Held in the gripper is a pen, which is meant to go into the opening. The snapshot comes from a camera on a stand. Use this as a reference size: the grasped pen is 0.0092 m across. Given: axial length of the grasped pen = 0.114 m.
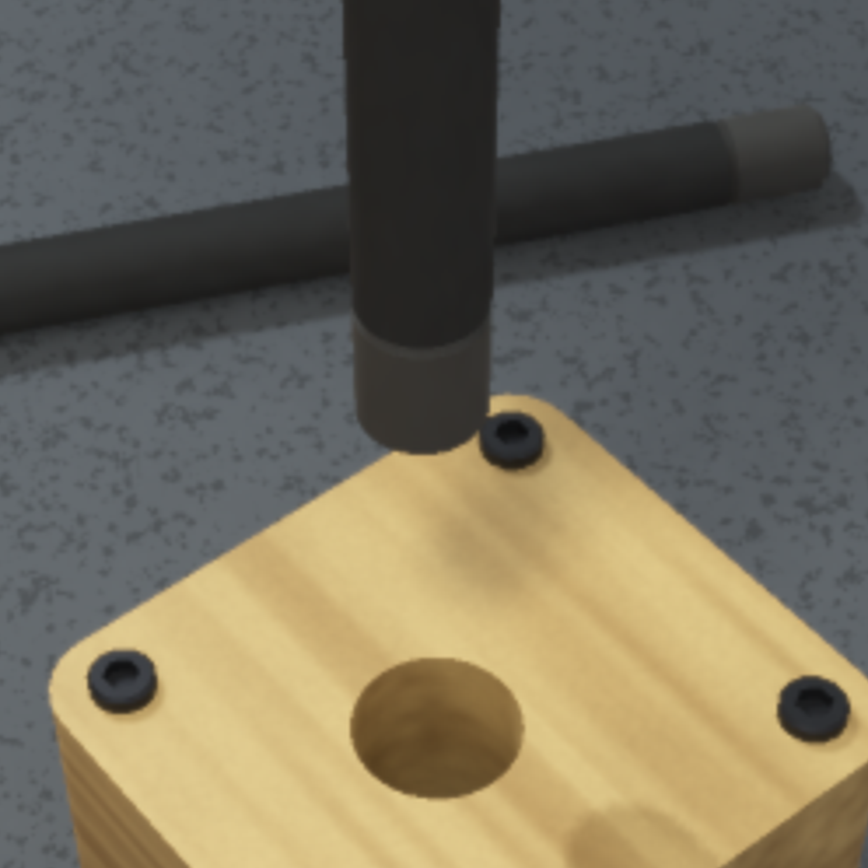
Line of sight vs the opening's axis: 36 degrees
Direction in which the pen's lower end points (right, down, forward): [0.04, 0.65, 0.76]
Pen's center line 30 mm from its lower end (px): (421, 77)
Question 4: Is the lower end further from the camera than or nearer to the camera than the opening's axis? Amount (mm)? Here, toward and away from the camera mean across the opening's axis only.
Further, 6 mm
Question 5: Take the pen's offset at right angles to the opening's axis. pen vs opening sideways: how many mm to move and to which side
1 mm, right
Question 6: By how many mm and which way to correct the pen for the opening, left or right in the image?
1 mm right
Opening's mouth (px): (437, 726)
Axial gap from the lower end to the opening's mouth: 27 mm
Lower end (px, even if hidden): (422, 414)
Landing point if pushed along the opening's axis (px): (423, 658)
